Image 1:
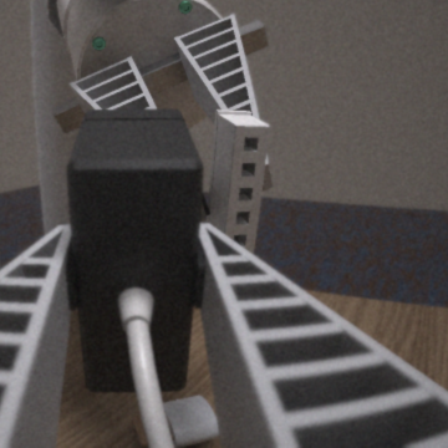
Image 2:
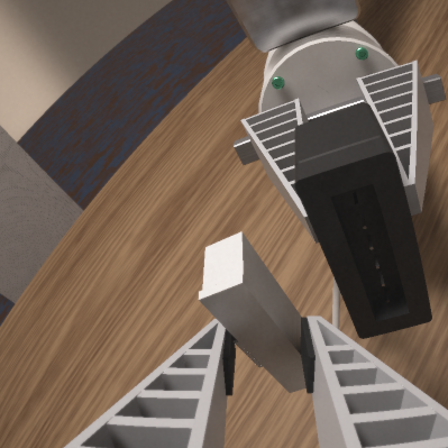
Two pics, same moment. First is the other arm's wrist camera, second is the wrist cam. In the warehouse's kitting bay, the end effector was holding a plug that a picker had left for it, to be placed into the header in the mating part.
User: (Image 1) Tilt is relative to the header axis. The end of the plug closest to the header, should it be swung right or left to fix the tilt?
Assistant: It should be swung left.
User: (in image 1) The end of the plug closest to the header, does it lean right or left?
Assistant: It leans right.
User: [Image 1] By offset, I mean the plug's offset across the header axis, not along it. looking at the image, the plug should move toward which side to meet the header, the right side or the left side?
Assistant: the left side
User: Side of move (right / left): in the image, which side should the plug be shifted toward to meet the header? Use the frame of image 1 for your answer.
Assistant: Left
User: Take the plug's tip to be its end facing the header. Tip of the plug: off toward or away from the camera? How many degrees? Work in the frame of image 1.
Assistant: Toward, 3.8°
